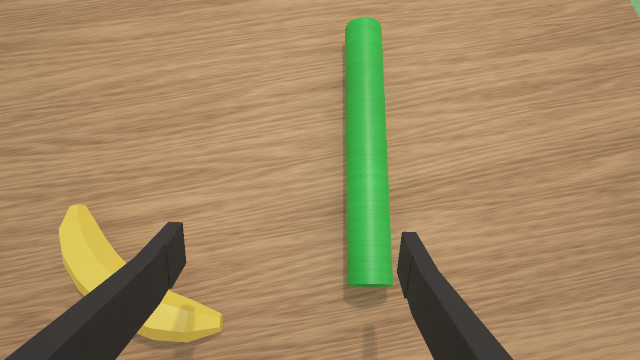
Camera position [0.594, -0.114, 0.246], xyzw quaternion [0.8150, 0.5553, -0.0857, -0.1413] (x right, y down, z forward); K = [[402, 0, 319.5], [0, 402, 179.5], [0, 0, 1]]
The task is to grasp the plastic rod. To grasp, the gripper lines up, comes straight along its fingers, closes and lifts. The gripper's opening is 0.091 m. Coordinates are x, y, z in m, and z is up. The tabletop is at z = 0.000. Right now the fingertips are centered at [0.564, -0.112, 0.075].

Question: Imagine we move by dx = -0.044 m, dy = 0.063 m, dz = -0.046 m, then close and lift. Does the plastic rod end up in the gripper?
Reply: No
